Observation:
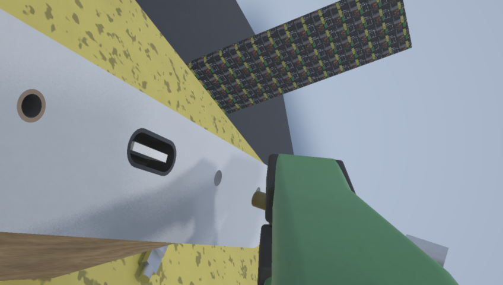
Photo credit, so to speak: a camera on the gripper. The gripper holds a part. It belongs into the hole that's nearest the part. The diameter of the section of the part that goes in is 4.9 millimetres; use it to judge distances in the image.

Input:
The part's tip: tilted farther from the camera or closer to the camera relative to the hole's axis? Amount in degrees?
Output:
Farther, 3°
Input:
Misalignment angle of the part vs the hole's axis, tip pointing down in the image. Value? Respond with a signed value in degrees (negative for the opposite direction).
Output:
-6
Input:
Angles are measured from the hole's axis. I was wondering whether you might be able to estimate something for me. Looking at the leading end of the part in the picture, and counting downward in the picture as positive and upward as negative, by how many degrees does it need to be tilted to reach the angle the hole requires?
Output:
+6°
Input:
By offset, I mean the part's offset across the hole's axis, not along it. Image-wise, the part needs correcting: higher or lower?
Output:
Higher
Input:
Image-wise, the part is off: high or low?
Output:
Low
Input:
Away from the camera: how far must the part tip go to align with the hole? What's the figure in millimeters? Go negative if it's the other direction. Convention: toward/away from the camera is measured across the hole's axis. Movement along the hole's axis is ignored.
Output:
9.9
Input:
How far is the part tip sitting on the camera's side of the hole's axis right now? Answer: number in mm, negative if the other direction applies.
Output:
9.9
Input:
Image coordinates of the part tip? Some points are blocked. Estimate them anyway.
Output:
[255, 198]
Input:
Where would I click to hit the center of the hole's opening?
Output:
[218, 178]
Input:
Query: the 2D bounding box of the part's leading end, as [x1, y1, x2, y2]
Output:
[251, 190, 259, 206]
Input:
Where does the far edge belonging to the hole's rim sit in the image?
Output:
[221, 179]
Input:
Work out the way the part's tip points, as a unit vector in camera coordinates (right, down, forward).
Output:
[-0.86, -0.24, 0.45]
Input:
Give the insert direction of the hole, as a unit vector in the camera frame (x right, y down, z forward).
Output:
[-0.91, -0.15, 0.38]
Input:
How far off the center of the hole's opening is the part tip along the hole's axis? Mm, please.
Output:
18.4 mm
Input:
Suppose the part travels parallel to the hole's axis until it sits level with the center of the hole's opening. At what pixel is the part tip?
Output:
[201, 186]
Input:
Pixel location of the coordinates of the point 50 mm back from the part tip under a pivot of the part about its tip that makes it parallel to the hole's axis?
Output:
[433, 236]
